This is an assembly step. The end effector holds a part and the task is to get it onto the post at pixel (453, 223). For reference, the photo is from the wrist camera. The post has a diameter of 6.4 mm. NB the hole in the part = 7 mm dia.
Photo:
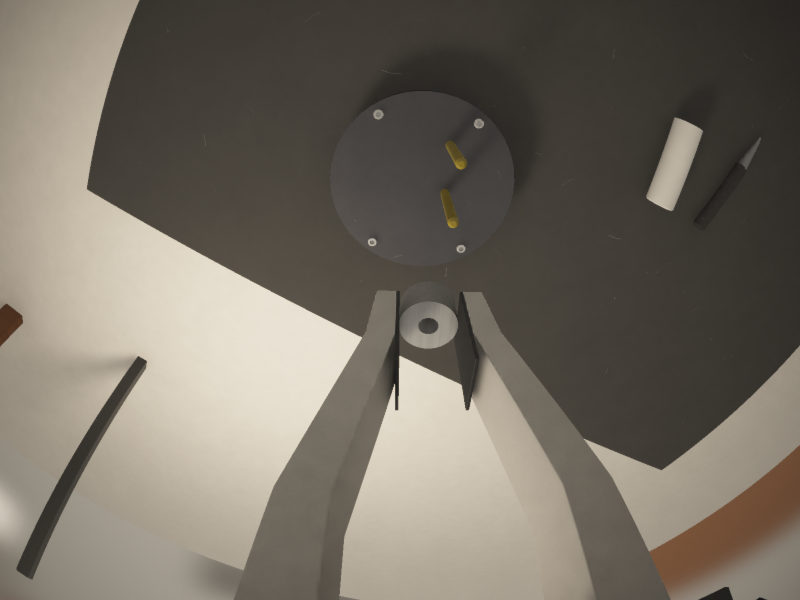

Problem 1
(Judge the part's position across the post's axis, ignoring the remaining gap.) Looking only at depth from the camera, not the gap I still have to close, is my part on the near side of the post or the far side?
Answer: It's on the near side.
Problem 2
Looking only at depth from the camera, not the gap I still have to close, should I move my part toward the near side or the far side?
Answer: Toward the far side.
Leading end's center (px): [427, 304]
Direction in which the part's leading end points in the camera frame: [0.04, -0.56, 0.83]
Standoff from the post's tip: 82.0 mm
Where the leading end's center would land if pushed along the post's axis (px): [421, 222]
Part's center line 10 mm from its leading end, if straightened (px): [428, 320]
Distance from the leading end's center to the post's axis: 17.8 mm
